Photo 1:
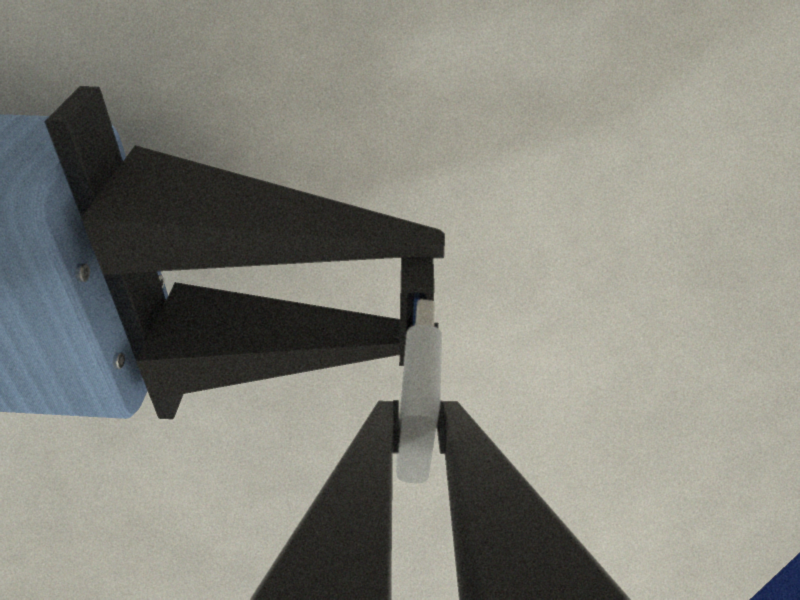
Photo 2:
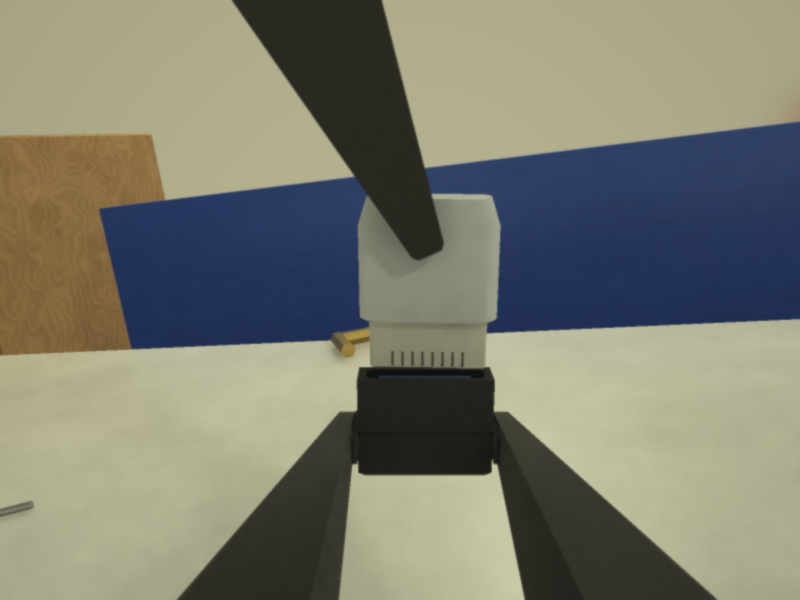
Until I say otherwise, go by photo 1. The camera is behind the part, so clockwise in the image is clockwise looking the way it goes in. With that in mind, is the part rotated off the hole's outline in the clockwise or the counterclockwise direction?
It's rotated off in the clockwise direction.
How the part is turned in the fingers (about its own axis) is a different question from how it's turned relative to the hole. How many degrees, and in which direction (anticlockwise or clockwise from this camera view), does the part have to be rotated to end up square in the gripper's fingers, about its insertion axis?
3°, anticlockwise
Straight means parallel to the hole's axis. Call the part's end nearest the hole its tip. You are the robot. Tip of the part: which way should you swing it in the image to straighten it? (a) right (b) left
b
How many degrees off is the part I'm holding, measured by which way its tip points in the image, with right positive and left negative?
3°
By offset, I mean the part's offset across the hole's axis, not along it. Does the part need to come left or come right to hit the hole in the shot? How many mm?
Left, 1.9 mm
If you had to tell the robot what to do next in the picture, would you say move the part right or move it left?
I'd say move it left.
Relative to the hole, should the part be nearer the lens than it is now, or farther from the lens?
Nearer
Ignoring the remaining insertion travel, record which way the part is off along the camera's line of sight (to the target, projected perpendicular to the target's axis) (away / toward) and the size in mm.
Away, 0.7 mm
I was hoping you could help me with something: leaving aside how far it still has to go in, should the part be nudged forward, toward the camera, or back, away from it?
forward
